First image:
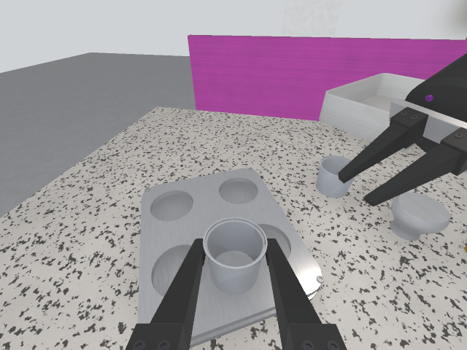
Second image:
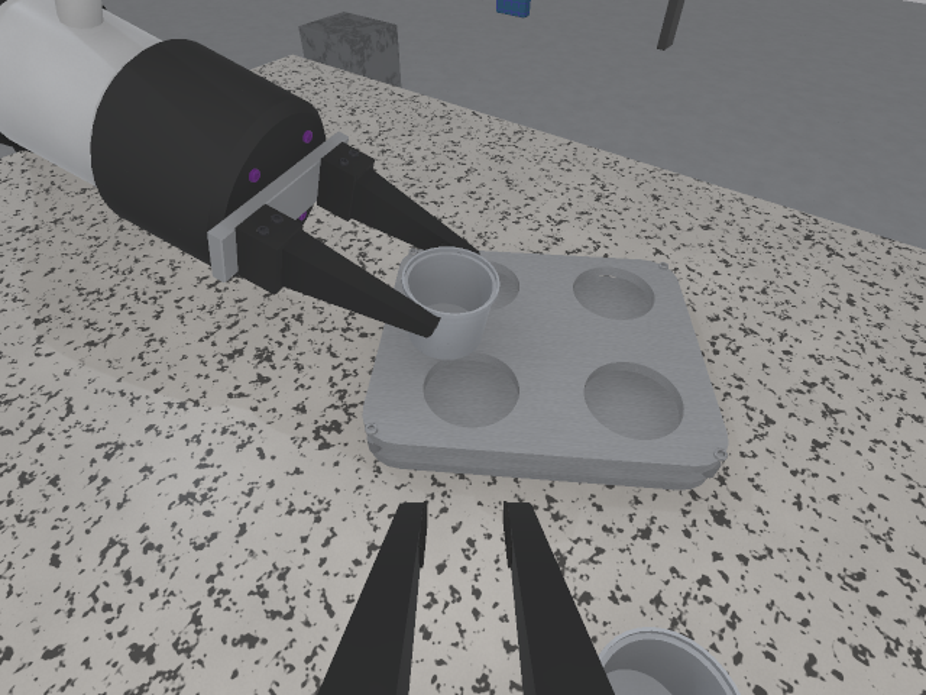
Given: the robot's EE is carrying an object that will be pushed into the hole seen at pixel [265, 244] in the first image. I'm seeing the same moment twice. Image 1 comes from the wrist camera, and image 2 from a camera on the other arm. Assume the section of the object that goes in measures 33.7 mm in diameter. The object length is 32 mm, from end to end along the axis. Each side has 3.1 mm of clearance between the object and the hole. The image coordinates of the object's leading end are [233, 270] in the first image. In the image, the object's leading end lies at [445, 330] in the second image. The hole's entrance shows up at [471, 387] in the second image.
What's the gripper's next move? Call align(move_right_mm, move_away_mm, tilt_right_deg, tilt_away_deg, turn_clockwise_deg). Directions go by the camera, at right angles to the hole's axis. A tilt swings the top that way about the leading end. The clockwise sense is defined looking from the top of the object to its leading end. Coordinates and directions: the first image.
align(21.5, 25.3, -1, -6, 0)
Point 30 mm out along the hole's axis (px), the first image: [268, 219]
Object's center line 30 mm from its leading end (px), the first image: [235, 241]
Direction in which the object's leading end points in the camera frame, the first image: [-0.02, 0.84, 0.54]
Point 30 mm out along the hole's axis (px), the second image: [473, 336]
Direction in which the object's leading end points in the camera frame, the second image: [-0.10, 0.63, 0.77]
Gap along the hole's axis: 2 mm
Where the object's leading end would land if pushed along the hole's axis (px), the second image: [445, 333]
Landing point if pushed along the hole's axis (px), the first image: [233, 271]
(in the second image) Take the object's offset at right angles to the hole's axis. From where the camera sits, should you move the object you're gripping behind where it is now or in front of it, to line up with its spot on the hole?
In front
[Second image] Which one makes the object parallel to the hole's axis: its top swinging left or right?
Left
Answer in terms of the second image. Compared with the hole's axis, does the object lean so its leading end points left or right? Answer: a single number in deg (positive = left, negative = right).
5
